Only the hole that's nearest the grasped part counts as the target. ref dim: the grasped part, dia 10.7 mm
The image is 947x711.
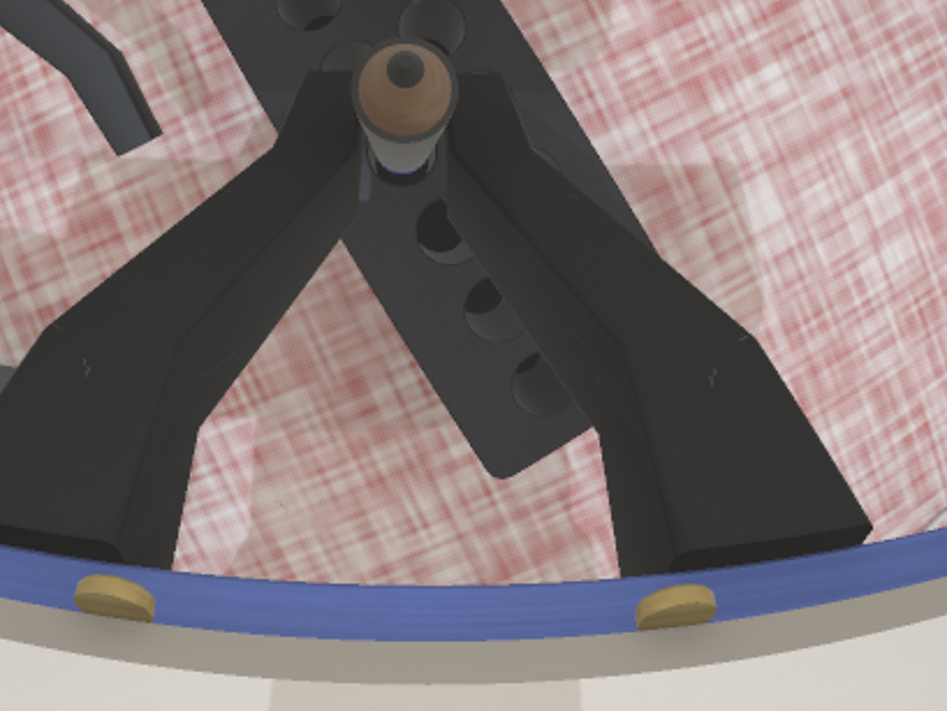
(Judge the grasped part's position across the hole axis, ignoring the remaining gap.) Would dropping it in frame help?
Yes
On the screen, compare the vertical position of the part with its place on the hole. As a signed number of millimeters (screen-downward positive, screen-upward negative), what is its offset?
-1 mm
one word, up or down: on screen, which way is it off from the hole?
up
